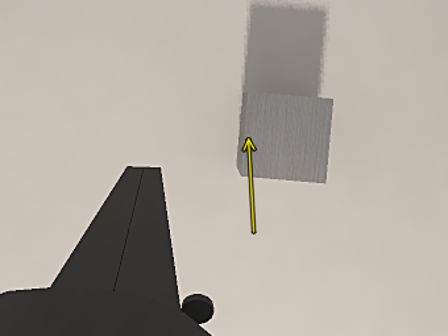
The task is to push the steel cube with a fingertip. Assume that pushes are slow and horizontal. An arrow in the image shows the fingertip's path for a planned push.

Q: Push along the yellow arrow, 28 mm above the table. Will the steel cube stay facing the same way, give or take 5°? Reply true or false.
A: false
